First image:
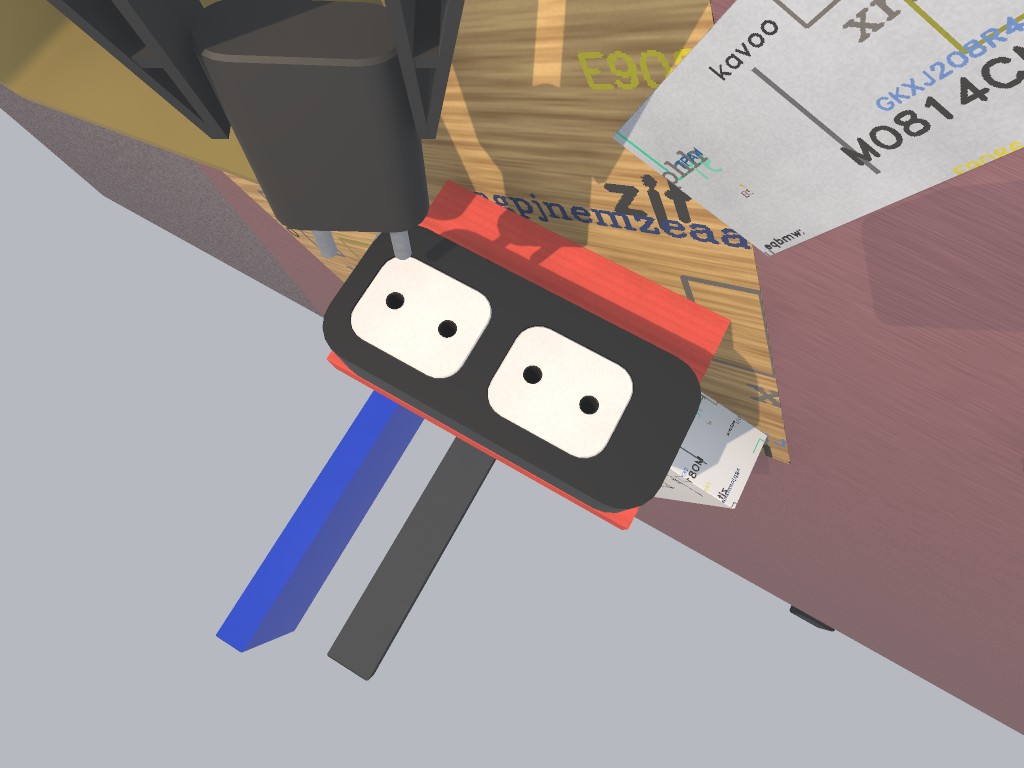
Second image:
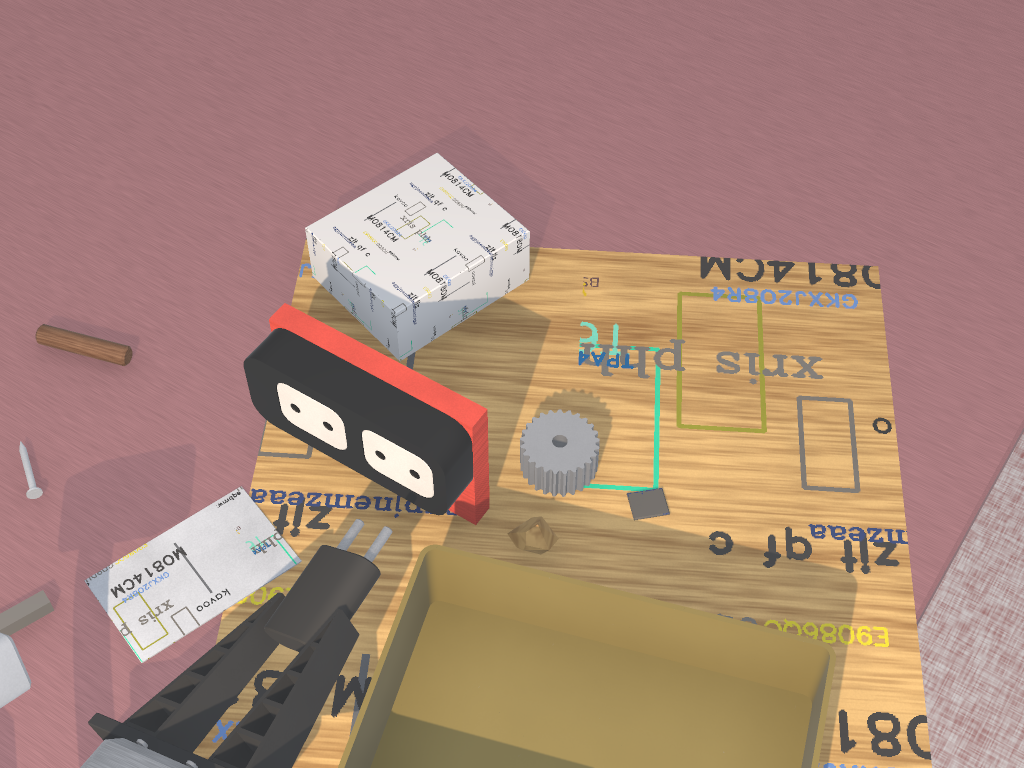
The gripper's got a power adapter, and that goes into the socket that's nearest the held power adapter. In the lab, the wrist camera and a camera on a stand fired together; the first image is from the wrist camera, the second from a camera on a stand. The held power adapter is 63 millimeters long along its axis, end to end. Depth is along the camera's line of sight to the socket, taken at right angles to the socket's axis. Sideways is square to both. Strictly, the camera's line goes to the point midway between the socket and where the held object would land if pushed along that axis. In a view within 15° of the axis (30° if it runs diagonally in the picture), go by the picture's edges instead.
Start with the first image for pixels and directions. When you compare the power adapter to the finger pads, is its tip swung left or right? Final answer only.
Left
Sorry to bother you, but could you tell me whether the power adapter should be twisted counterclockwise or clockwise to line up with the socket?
Clockwise
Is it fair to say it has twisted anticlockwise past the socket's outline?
Yes
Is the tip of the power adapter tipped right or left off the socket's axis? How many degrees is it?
6° left
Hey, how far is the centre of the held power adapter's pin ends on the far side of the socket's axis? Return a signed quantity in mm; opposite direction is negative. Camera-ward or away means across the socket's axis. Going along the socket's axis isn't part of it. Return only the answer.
8.3
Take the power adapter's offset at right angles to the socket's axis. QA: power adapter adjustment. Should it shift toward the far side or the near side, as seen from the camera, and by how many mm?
Near side, 8.3 mm
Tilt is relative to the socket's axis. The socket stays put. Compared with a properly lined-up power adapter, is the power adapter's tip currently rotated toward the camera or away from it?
The tip is rotated 7° toward the camera.
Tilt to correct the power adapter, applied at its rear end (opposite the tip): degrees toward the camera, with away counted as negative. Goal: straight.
7°
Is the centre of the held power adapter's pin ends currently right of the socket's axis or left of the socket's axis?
Left
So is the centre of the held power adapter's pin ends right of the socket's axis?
No
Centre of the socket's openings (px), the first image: (421, 314)
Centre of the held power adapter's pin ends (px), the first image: (366, 253)
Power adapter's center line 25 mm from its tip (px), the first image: (346, 186)
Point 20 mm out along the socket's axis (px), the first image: (410, 288)
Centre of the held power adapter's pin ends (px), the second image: (374, 524)
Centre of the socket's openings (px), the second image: (397, 464)
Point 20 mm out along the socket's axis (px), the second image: (370, 495)
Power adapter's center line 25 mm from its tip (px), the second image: (342, 571)
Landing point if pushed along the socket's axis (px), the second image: (416, 474)
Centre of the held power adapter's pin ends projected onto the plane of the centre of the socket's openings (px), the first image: (390, 300)
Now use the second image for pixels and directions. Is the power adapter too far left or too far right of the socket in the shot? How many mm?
Right, 9.5 mm
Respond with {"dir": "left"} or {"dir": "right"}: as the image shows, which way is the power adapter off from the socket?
{"dir": "right"}
